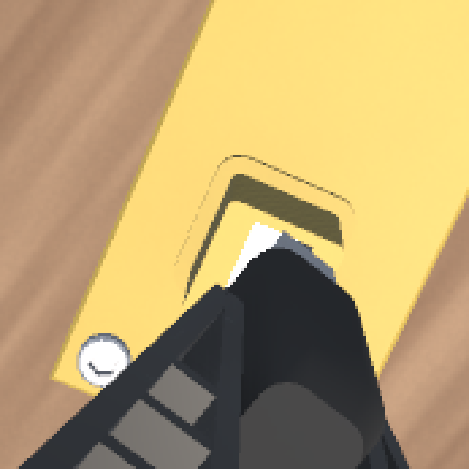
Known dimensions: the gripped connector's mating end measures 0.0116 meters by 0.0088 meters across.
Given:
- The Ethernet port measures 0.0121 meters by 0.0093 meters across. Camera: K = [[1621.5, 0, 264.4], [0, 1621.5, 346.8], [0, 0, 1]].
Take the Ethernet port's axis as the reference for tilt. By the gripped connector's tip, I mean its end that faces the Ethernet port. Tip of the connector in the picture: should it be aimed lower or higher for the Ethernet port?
higher

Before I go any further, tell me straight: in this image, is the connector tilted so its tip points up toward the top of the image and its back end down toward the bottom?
No

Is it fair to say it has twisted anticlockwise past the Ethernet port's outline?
No

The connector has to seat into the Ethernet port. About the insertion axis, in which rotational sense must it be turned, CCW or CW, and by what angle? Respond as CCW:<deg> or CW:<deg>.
CCW:15

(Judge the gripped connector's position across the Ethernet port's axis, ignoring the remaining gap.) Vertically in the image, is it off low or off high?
High

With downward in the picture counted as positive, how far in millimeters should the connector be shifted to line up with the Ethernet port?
+2.8 mm

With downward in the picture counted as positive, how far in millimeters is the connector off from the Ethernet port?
-2.8 mm

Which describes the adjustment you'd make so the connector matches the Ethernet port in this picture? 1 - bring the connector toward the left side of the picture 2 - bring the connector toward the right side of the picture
1

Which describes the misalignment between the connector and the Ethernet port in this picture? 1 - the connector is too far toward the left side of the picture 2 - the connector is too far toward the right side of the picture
2

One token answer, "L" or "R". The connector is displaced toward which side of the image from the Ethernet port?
R
